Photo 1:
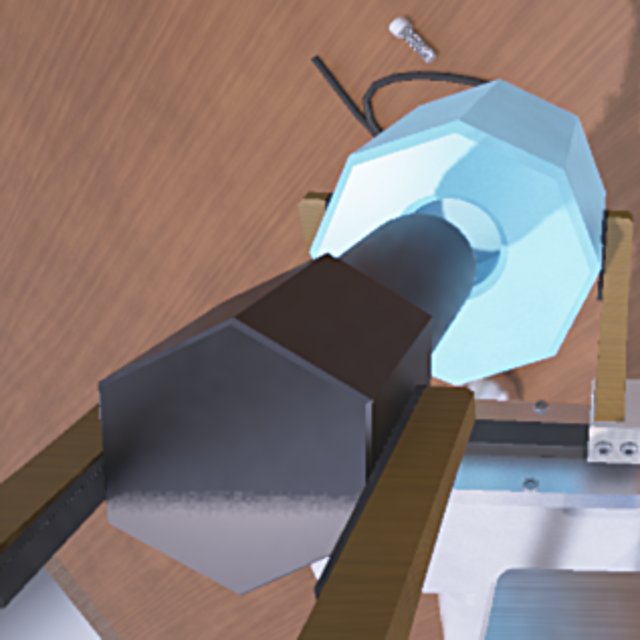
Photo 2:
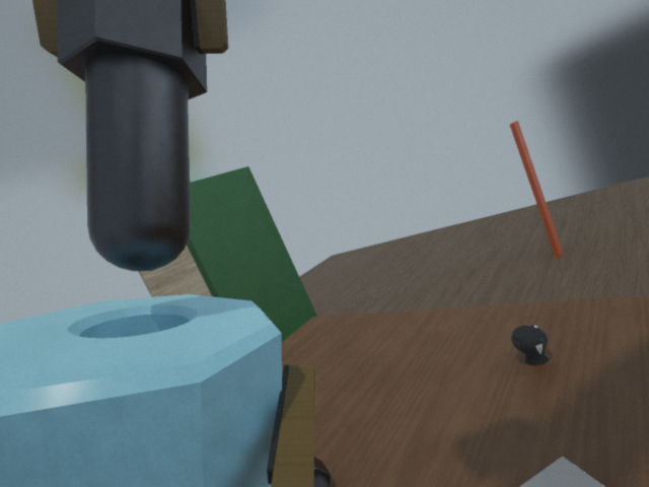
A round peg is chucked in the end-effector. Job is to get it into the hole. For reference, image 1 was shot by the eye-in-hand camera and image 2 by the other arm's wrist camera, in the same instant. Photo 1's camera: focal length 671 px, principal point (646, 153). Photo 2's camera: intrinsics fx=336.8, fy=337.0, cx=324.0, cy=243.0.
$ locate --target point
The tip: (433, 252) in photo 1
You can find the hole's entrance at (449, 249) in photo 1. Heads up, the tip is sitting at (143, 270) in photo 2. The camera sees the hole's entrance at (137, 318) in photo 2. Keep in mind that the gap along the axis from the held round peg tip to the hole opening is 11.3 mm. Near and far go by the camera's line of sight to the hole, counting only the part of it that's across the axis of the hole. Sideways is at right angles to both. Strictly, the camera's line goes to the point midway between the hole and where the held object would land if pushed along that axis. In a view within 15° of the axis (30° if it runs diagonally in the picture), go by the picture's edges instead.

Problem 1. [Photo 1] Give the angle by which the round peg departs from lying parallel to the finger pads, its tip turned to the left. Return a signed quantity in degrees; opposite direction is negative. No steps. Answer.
1
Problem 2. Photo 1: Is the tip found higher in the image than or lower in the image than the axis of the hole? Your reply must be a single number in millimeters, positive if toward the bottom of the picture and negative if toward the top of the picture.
-4.2
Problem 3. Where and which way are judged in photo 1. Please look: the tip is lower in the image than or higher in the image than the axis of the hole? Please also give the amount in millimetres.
Higher, 4.2 mm
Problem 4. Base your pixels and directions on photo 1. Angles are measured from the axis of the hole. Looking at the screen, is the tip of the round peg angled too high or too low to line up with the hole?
Too low
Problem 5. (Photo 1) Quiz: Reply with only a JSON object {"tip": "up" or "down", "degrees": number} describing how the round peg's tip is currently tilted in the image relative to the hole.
{"tip": "down", "degrees": 6}
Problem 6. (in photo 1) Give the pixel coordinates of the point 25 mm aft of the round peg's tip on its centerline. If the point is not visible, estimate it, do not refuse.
(392, 297)
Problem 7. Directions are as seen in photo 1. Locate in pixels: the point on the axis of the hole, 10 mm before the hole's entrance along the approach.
(438, 267)
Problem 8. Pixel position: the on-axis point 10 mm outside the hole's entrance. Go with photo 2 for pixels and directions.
(136, 278)
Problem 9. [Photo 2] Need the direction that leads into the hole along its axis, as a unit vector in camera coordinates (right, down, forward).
[0.00, 1.00, 0.06]
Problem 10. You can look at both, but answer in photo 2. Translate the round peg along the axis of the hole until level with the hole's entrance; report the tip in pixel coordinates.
(144, 314)
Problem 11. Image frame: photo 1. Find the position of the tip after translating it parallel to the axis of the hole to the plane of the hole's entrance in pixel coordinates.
(446, 232)
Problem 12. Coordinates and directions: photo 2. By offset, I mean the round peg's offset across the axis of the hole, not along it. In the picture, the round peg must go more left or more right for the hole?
More left
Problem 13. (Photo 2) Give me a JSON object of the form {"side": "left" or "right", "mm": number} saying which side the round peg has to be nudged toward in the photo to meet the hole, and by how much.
{"side": "left", "mm": 1.5}
